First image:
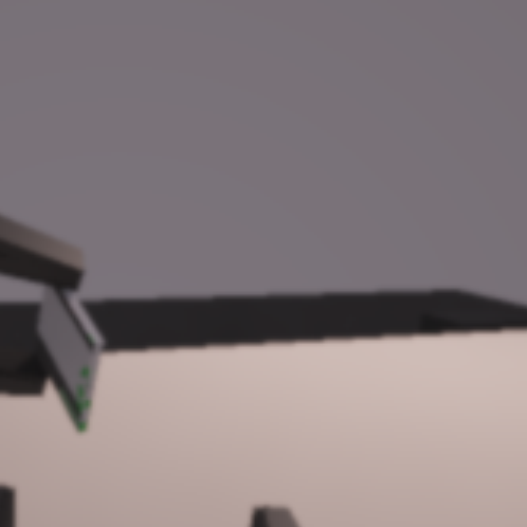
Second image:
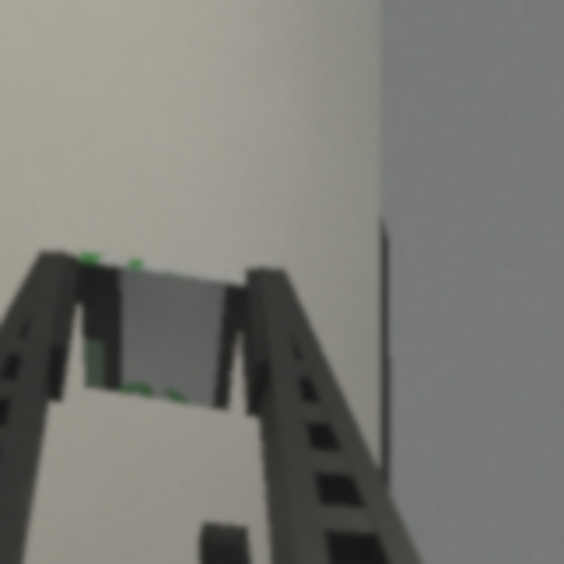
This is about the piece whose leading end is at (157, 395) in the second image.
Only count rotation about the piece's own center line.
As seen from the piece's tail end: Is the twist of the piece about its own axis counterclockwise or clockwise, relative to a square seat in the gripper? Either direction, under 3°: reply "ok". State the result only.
Clockwise

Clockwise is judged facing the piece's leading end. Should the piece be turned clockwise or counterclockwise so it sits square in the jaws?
Clockwise

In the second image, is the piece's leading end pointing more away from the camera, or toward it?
Away
